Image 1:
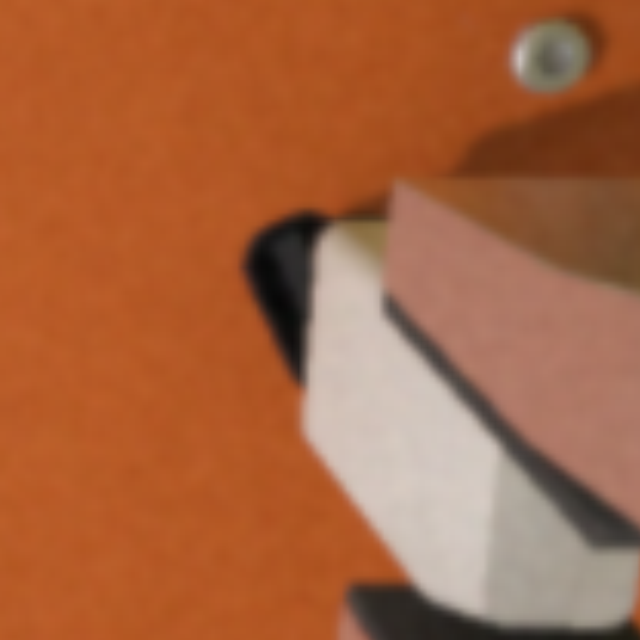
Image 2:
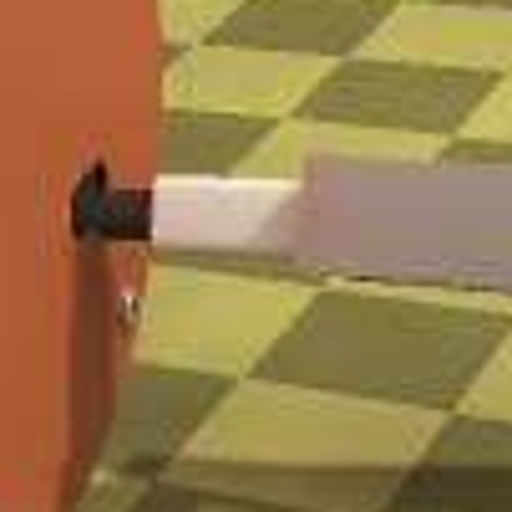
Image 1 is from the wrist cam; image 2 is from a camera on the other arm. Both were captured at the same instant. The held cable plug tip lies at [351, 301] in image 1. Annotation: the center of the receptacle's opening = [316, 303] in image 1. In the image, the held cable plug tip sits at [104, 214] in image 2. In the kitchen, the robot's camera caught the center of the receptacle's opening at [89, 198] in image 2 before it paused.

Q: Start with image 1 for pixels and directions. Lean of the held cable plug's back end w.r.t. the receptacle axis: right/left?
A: Left
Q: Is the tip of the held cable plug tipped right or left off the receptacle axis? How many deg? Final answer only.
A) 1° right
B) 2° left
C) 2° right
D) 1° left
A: C
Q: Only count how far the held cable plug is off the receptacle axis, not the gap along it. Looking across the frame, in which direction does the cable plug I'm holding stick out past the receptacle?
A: To the right.
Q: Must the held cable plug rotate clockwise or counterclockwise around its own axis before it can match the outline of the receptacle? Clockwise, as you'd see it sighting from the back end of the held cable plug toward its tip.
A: Counterclockwise
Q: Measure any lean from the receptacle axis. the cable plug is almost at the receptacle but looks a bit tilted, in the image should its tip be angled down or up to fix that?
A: its tip should be angled up.
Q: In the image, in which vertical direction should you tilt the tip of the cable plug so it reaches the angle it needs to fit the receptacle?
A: Up
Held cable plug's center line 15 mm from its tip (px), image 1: [421, 370]
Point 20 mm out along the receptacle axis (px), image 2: [239, 210]
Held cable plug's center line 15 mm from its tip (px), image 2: [219, 219]
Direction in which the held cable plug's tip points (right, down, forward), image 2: [-0.92, -0.06, 0.38]
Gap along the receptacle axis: 2 mm
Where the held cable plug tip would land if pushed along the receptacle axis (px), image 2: [90, 213]
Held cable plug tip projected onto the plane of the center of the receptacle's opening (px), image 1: [342, 291]
